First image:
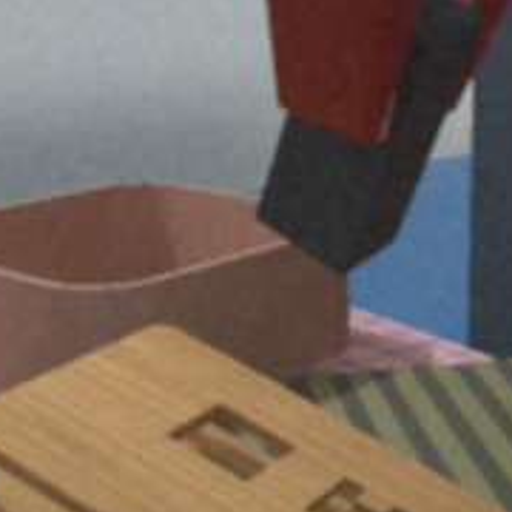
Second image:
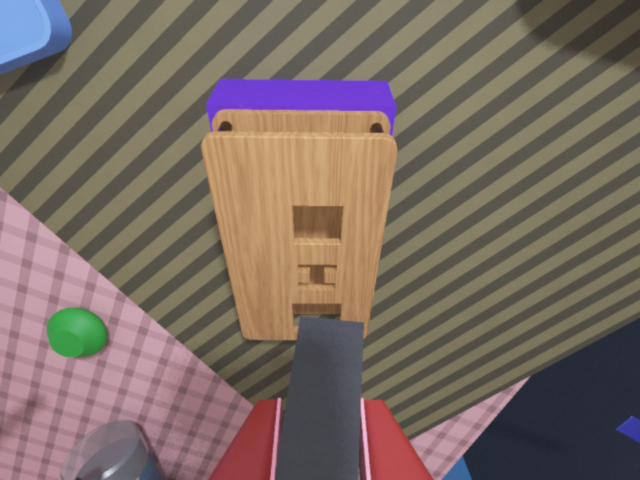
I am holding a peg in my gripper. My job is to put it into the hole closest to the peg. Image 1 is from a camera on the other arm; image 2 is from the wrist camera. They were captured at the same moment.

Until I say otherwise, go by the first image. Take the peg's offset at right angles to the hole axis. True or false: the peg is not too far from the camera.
False
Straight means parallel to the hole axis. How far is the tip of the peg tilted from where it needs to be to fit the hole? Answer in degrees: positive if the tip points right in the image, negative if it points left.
-4°
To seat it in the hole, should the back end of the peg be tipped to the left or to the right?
left
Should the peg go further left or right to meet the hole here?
left
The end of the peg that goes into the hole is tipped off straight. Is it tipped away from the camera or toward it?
away
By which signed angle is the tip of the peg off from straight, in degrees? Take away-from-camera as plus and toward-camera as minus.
+9°
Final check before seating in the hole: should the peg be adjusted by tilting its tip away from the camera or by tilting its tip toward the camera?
It should be adjusted by tilting its tip 9° toward the camera.
